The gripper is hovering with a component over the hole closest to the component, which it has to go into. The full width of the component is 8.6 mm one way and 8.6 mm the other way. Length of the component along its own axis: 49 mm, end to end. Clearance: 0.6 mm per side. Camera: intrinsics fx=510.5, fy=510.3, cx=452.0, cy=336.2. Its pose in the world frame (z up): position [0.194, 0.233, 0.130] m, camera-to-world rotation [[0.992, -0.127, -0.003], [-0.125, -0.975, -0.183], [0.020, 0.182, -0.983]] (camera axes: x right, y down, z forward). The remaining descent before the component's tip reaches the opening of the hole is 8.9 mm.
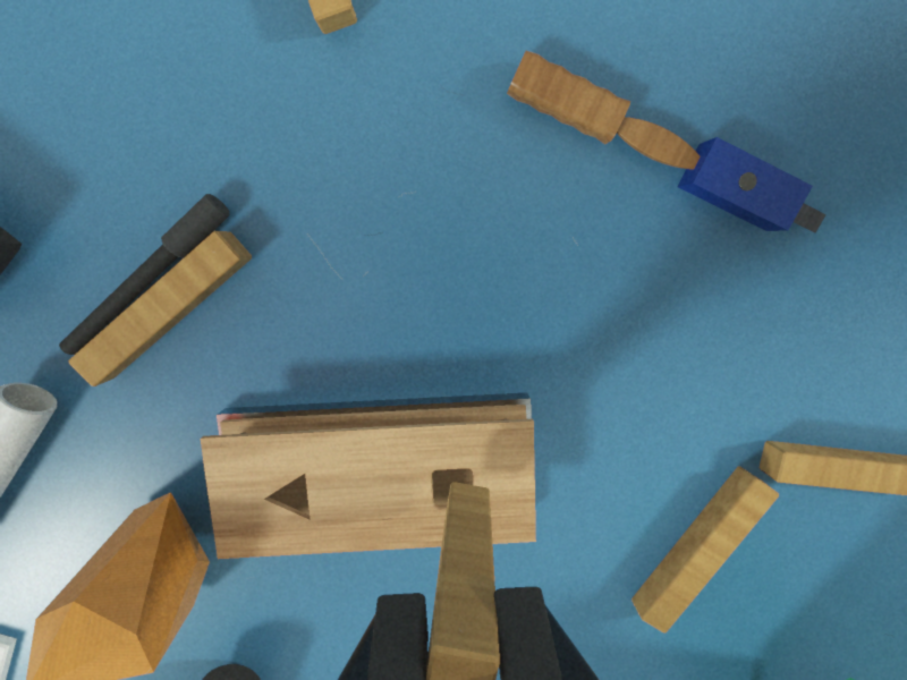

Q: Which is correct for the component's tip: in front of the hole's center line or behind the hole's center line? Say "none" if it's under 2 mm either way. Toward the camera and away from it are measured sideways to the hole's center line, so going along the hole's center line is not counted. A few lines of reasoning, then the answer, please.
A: Tip at x=467, y=502, hole at x=453, y=488
Gap along the axis ≈ 8.9 mm
Pushed straight in, it lands at x=465, y=483
Its miss has a component of 4.7 px toward the viewer
Scale that way ≈ 3.93 px/mm
Offset = 4.7 / 3.93 = 1.2 mm
Answer: none
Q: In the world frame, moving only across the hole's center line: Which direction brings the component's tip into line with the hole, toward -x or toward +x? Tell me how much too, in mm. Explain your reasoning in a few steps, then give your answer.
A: Move to the right ≈ -3.0 mm, along [1.00, -0.06, 0.00]
Move away from the viewer ≈ 1.2 mm, along [-0.06, -1.00, 0.00]
x: -3.0 × 1.0 + 1.2 × -0.06 = -3.1 mm
Answer: -x, 3.1 mm
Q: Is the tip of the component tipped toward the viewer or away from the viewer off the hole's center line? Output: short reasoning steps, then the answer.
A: If it were straight, the component would be seen about 29° from end-on
It's seen about 26° from end-on
Its tail end leans 29 - 26 = 3° toward the viewer, so its tip points away from the viewer
Answer: away
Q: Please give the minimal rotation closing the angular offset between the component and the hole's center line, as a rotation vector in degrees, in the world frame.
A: [3, 3, 0]
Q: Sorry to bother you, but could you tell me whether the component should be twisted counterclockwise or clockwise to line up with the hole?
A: Counterclockwise
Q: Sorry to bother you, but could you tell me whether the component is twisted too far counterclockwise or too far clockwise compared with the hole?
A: Clockwise
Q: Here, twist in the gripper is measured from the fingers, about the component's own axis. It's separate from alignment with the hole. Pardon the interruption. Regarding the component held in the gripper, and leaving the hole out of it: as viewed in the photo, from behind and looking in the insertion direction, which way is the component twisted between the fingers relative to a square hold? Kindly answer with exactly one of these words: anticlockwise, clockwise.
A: clockwise
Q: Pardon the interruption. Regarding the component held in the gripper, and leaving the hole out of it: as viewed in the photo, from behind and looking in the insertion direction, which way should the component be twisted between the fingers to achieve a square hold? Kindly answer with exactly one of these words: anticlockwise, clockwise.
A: anticlockwise
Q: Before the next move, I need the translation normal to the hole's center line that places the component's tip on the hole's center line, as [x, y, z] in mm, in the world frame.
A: [-3.1, -1.0, 0.0]
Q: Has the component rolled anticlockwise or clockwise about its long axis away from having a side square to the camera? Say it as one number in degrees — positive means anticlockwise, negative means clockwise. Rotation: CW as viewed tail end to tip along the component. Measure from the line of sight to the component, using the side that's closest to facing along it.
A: -8
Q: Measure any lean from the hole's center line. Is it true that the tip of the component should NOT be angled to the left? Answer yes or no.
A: no
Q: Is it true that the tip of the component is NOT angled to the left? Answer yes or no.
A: yes
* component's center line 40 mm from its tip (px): x=462, y=631
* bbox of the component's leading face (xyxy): [447, 483, 487, 521]
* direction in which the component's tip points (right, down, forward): [0.05, -0.14, 0.99]
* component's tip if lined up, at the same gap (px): x=454, y=508
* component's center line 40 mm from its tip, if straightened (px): x=481, y=642
